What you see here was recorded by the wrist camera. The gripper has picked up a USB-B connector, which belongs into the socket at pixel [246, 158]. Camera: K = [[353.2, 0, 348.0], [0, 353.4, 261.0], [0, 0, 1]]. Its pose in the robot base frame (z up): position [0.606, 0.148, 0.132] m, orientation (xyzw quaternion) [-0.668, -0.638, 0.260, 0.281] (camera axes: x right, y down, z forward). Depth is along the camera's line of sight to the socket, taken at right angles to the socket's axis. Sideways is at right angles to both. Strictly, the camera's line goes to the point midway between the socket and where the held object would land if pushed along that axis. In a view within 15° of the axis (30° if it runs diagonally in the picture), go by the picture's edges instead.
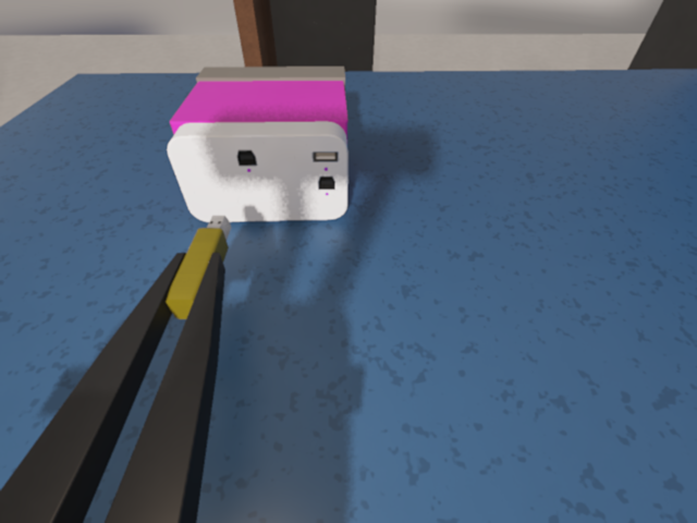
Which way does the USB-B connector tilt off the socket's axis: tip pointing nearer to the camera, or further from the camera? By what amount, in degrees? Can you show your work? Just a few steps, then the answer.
If it were straight, the USB-B connector would be seen about 41° from end-on
It's seen about 43° from end-on
Its tail end leans 43 - 41 = 2° further from the camera, so its tip points nearer to the camera
Answer: 2 deg nearer
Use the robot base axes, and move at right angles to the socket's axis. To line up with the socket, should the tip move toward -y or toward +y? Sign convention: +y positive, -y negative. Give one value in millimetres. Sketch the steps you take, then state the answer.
Move to the right ≈ 2.5 mm, along [0.00, 0.90, -0.44]
Move further from the camera ≈ -15.2 mm, along [0.00, -0.44, -0.90]
y: 2.5 × 0.9 + -15.2 × -0.44 = 8.9 mm
Answer: 8.9
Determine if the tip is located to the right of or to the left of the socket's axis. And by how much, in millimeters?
2.5 mm left
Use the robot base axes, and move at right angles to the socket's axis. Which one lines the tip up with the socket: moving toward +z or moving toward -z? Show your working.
Move to the right ≈ 2.5 mm, along [0.00, 0.90, -0.44]
Move further from the camera ≈ -15.2 mm, along [0.00, -0.44, -0.90]
z: 2.5 × -0.44 + -15.2 × -0.9 = 12.6 mm
Answer: +z
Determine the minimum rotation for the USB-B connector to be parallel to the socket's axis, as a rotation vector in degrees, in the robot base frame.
[0, 0, 3]
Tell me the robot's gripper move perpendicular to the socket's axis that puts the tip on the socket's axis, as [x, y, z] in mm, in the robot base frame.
[0.0, 8.8, 12.6]
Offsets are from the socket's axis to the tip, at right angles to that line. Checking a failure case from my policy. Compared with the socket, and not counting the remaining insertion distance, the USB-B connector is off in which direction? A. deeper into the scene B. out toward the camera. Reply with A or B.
A
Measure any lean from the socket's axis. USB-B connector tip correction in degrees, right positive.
-3
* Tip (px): (220, 221)
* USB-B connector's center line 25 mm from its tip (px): (205, 259)
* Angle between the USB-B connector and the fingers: 0 deg
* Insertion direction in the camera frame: [-0.05, -0.71, 0.71]
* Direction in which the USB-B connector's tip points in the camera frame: [0.00, -0.71, 0.71]
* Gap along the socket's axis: 34.4 mm
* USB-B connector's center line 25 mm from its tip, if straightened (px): (208, 259)
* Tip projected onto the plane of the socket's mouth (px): (234, 180)
